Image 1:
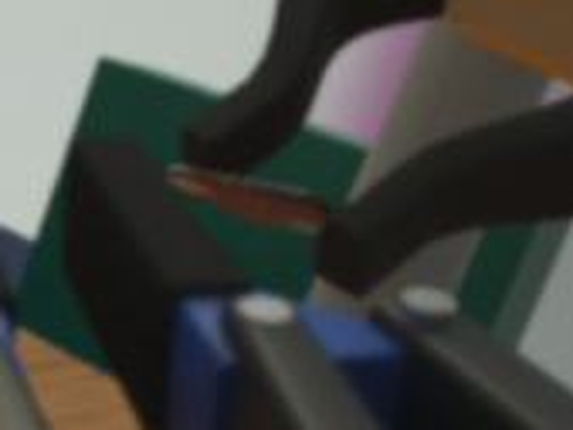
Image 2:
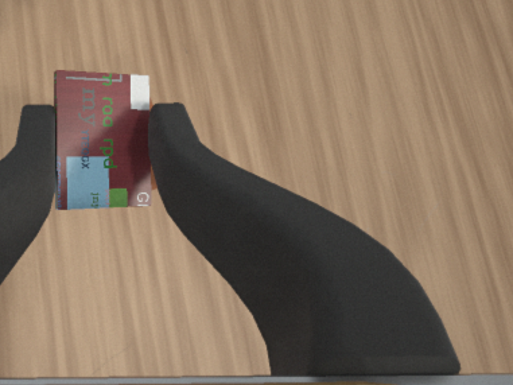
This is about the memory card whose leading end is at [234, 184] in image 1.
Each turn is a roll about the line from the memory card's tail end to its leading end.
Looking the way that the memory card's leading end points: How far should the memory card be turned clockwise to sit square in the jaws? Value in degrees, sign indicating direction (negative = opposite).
-20
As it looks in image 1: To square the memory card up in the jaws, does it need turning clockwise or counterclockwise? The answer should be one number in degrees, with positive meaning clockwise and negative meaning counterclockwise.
+20
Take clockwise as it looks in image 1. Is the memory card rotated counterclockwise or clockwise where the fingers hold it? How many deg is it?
Counterclockwise, 20°
